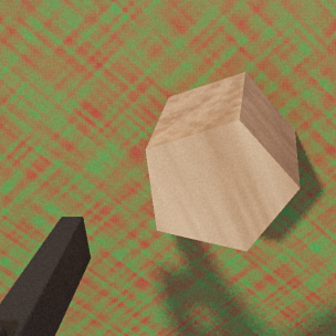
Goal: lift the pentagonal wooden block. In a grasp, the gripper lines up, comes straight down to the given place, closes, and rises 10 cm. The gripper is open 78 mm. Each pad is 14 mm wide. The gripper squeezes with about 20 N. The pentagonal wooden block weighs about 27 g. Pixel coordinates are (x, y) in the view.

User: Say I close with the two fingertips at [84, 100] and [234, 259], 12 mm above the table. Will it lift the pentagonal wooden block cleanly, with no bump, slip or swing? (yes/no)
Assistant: no
